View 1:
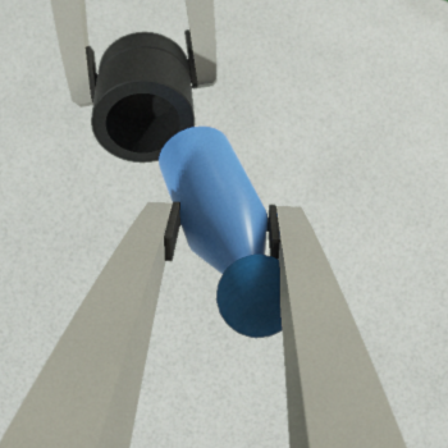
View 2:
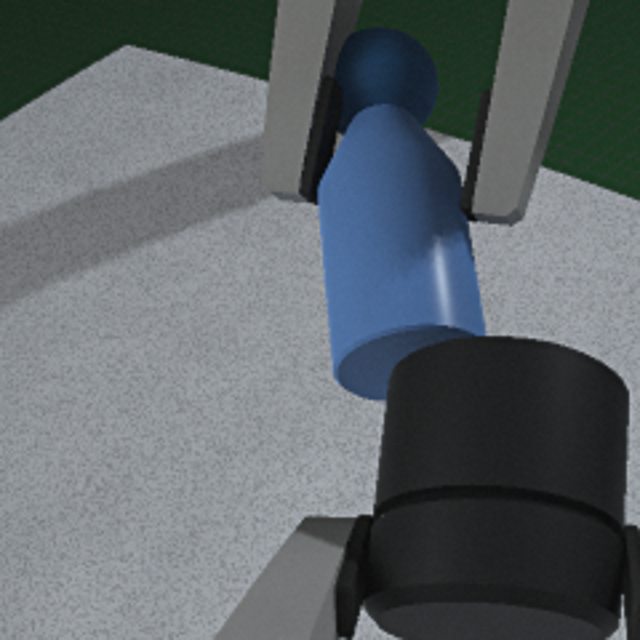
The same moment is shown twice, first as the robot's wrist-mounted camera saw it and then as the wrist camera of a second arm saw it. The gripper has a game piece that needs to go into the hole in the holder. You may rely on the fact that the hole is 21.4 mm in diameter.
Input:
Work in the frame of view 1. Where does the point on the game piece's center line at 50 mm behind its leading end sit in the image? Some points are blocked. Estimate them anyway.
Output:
(256, 292)
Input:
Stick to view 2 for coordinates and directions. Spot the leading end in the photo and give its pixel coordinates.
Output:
(411, 367)
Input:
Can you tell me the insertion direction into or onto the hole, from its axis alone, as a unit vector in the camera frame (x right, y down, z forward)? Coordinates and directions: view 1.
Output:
[-0.10, -0.74, 0.66]
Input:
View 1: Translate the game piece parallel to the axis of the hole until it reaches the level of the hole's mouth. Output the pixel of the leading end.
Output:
(193, 141)
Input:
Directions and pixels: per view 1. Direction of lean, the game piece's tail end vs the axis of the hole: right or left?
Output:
Right
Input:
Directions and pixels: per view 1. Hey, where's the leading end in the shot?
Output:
(194, 155)
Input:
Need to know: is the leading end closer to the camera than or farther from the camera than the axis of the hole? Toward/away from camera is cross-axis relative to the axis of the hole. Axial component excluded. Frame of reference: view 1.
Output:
Farther
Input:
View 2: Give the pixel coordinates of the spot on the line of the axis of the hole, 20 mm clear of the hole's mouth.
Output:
(519, 255)
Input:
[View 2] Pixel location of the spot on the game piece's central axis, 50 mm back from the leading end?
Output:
(378, 91)
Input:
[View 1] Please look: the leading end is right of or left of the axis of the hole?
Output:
Right
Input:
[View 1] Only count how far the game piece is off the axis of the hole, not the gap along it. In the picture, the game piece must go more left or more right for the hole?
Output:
More left
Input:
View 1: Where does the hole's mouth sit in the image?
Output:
(142, 124)
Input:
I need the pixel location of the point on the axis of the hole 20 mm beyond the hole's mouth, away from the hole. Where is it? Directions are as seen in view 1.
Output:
(142, 170)
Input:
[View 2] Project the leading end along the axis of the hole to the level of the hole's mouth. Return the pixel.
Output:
(406, 412)
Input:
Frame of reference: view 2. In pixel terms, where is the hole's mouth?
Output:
(509, 391)
